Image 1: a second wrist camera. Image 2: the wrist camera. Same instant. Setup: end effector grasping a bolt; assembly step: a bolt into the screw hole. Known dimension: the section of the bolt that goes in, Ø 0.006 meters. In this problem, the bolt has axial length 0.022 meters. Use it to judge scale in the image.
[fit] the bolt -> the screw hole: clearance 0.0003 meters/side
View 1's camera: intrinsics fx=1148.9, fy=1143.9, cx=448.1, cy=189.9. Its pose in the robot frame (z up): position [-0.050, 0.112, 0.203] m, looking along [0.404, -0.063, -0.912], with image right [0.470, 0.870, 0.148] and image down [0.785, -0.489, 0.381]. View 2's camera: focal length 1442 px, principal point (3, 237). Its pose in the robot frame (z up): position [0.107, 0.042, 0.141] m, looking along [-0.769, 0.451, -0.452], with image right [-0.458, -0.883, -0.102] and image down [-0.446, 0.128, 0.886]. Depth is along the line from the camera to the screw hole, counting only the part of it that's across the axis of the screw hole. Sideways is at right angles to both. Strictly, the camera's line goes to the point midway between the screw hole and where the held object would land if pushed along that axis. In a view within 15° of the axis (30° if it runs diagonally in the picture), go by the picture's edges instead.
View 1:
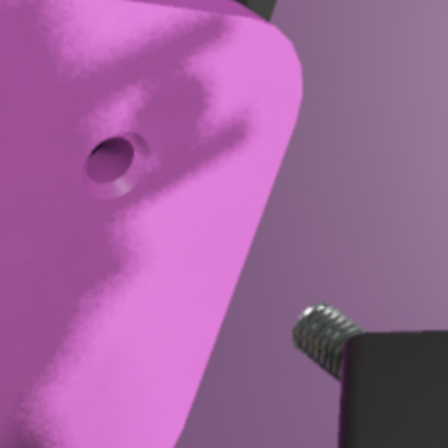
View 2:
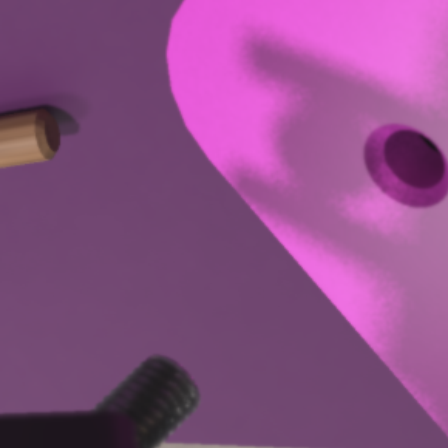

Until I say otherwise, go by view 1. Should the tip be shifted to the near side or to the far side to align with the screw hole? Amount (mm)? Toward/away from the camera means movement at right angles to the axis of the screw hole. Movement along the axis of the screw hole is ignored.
Near side, 0.4 mm
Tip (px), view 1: (312, 325)
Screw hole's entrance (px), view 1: (116, 165)
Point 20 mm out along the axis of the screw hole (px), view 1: (212, 248)
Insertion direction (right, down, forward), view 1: [-0.69, -0.48, 0.54]
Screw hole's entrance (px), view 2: (406, 166)
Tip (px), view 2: (173, 381)
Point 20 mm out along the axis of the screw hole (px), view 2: (293, 277)
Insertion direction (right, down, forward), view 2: [0.66, -0.52, 0.54]
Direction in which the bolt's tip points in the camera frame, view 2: [0.67, -0.55, 0.50]
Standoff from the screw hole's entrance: 36.8 mm
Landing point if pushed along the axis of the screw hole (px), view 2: (398, 162)
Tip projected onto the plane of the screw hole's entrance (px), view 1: (122, 162)
